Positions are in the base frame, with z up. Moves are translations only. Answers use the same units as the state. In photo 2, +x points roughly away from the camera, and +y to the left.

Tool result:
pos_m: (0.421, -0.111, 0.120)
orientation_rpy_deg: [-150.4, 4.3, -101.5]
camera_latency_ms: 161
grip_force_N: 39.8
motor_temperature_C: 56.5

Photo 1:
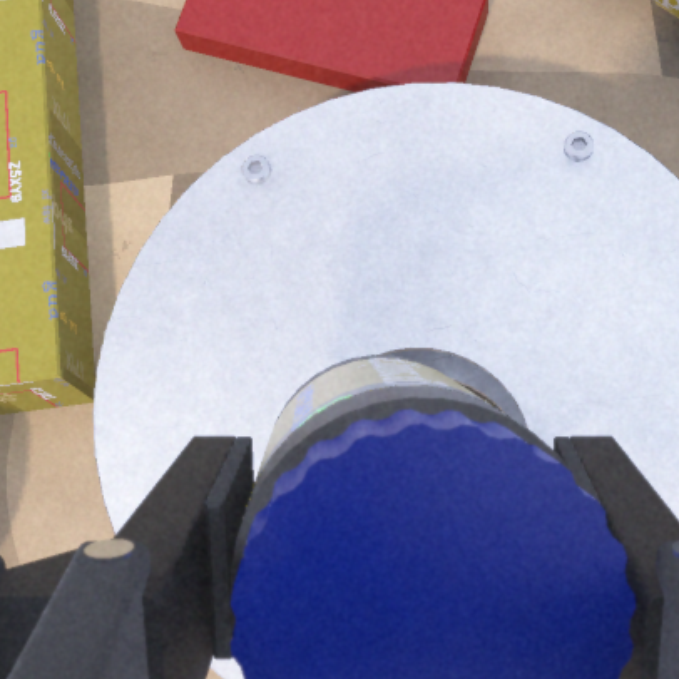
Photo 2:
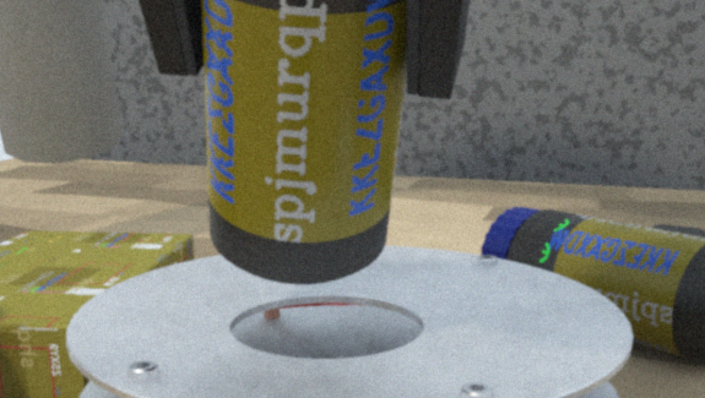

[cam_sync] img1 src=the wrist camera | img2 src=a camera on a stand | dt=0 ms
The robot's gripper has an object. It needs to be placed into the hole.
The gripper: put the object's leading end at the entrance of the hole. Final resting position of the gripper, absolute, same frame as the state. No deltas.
(0.425, -0.117, 0.098)
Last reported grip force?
39.8 N
